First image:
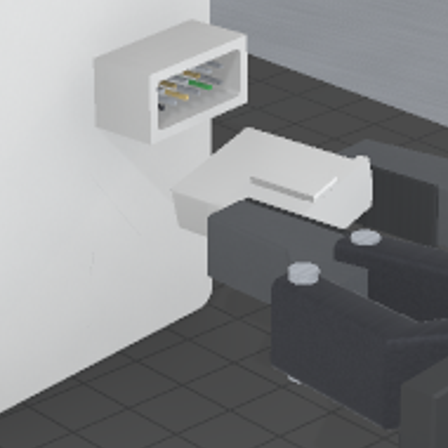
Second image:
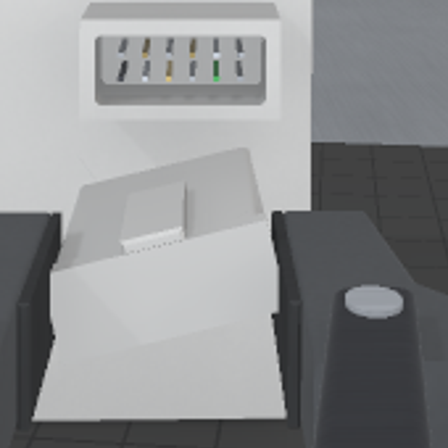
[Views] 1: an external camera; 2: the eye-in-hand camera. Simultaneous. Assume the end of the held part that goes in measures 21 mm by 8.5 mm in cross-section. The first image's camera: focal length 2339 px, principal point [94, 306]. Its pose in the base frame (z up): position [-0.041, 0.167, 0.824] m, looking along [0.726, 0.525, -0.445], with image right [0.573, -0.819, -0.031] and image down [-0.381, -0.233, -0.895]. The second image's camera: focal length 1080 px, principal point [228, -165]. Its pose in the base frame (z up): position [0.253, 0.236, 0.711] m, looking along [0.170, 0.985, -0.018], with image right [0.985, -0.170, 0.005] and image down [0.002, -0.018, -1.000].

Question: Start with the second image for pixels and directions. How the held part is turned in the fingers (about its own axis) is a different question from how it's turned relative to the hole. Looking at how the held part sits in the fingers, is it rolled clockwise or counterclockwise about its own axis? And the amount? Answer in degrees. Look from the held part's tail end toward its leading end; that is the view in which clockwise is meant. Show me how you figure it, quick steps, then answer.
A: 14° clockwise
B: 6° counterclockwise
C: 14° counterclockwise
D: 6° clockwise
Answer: Across its leading end, its midline runs from [86, 220] to [256, 178]
Square in the fingers, that would run from [84, 199] to [258, 198]
So it's rolled about 14° counterclockwise
Answer: C
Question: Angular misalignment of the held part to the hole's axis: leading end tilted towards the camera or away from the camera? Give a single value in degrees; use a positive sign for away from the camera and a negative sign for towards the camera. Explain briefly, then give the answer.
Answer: If it were straight, the held part would be seen about 20° from end-on
It's seen about 20° from end-on
Its tail end leans 20 - 20 = 0°
Answer: 0
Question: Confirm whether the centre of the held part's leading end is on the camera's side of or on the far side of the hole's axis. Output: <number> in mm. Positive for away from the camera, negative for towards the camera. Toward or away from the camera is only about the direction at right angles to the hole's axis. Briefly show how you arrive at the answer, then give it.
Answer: The second image: leading end at [171, 199], hole at [180, 70]
The first image: leading end at [213, 176], hole at [199, 89]
Let g be the gap along the axis, d the offset away from the second image's camera, and s the offset to the right in the second image
s ≈ 0.1 mm
In the second image it looks 15.2 mm out along the axis: 0.23 g + 0.97 d = 15.2
In the first image it looks 6.6 mm out along the axis: 0.79 g + 0.24 d + 0.56 s = 6.6
Solving: g = 3.8 mm, d = 14.8 mm
Answer: 14.8
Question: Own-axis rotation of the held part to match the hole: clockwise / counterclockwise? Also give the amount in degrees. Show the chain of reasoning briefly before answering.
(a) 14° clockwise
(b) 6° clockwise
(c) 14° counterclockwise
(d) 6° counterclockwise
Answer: Across its leading end, its midline runs from [86, 220] to [256, 178]
Matched to the hole, that would run from [84, 199] to [258, 198]
So it's rolled about 14° counterclockwise
Answer: a
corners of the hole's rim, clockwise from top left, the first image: [157, 82], [240, 47], [240, 95], [158, 131]
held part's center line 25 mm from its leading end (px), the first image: [329, 214]
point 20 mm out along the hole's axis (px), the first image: [291, 116]
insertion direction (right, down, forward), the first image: [-0.73, -0.29, 0.62]
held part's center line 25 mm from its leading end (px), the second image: [164, 290]
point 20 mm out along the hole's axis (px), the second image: [177, 114]
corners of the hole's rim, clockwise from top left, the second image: [94, 35], [266, 35], [265, 105], [94, 105]
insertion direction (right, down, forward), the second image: [-0.03, -0.02, 1.00]
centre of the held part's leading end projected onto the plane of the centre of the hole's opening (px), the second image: [172, 188]
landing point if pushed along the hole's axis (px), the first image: [196, 171]
